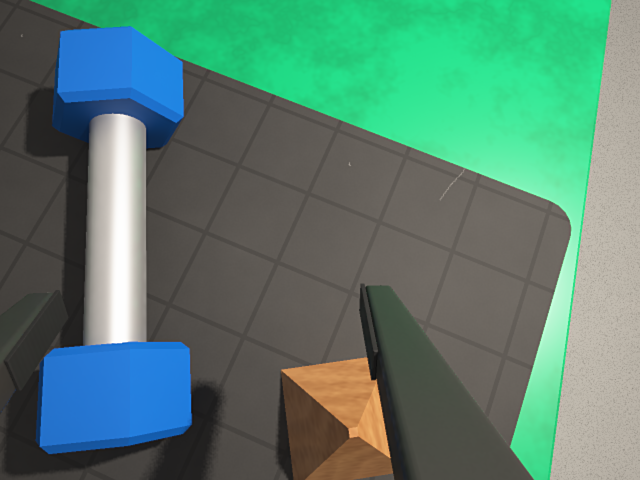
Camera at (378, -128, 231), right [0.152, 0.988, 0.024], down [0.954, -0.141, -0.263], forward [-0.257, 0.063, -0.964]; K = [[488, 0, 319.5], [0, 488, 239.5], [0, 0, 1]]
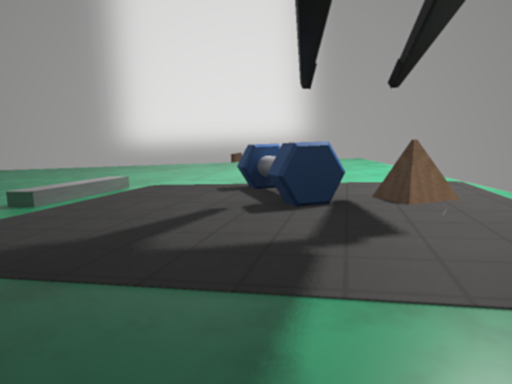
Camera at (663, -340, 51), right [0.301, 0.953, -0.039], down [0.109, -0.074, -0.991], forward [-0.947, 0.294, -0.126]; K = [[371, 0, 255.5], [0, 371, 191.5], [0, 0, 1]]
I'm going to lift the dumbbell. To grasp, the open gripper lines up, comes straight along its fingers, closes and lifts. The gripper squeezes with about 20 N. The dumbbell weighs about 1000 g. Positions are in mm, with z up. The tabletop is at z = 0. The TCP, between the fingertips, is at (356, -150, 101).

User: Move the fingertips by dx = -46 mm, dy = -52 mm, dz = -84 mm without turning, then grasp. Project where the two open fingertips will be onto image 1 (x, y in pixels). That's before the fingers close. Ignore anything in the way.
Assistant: (35, 244) and (210, 240)

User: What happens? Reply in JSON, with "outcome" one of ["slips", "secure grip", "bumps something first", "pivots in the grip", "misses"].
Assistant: {"outcome": "secure grip"}

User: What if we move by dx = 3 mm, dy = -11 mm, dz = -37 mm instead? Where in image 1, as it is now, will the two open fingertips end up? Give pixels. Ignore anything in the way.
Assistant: (85, 332) and (318, 326)

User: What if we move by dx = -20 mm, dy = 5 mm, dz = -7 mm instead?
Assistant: (91, 237) and (362, 231)
